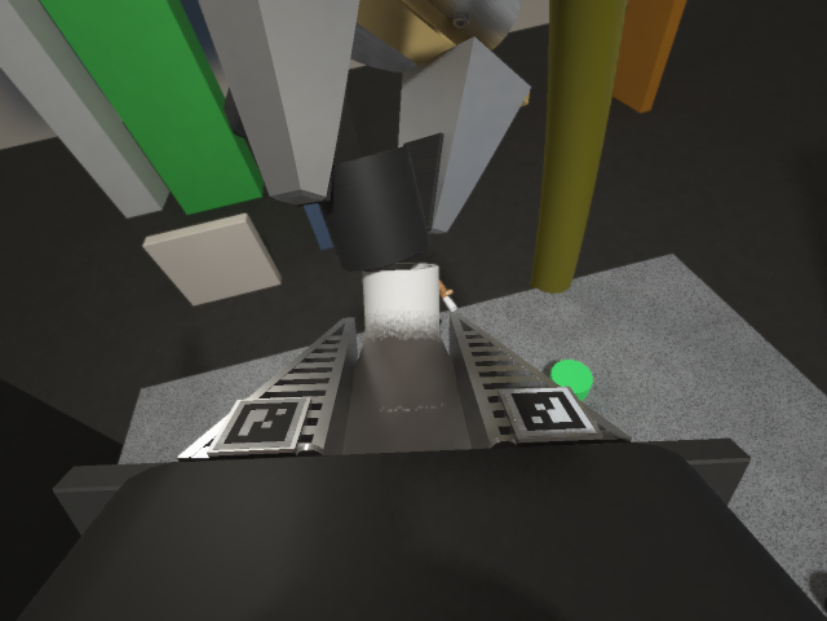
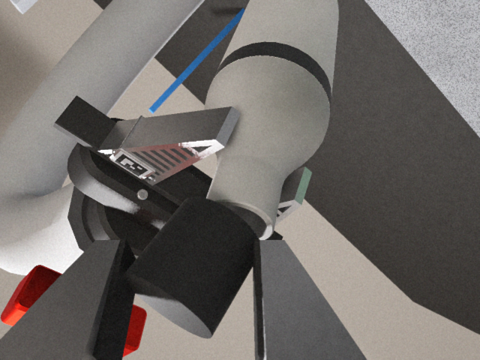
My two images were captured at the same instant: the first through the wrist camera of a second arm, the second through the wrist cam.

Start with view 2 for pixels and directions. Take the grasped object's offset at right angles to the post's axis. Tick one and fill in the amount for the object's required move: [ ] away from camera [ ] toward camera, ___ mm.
Away from camera, 1.5 mm

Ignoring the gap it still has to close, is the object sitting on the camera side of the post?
Yes

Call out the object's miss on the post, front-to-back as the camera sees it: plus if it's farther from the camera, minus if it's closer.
-1.5 mm

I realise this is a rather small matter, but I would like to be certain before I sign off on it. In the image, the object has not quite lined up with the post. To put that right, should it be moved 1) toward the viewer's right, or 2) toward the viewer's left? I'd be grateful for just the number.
1

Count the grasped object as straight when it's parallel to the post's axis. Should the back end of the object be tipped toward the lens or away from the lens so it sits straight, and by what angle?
Toward the lens, 3°

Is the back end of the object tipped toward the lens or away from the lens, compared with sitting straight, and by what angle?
Away from the lens, 3°

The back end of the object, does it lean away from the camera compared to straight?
Yes

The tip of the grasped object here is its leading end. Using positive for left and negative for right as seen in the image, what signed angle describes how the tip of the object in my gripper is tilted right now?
-17°
